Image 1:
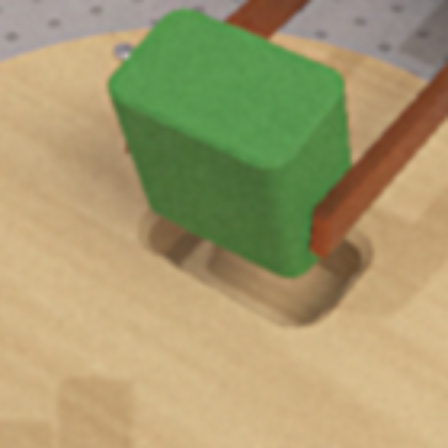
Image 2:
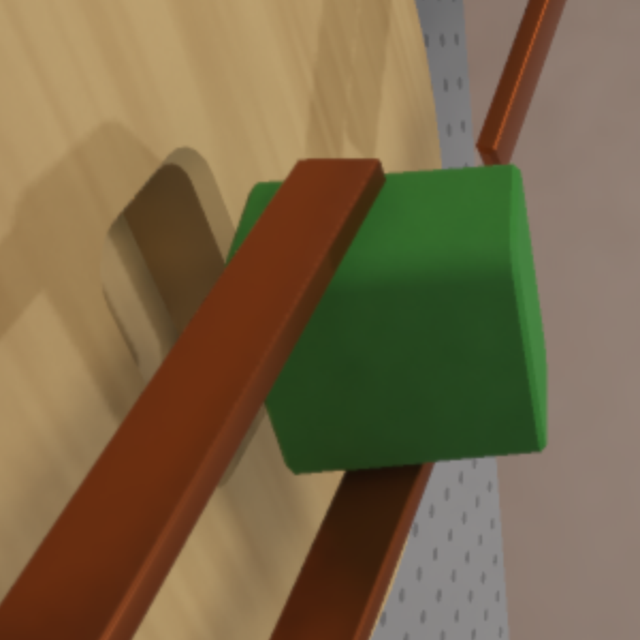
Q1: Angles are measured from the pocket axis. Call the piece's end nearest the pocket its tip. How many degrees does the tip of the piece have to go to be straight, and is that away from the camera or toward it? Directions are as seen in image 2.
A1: 11°, away from the camera
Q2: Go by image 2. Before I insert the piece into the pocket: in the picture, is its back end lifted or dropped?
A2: Lifted
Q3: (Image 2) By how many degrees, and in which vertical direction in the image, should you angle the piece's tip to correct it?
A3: 5° up
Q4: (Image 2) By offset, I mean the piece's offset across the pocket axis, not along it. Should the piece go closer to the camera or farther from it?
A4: Closer
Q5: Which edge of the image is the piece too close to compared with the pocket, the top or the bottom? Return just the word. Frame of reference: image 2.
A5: bottom
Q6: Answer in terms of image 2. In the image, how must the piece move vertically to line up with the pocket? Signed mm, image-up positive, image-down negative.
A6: +1.3 mm
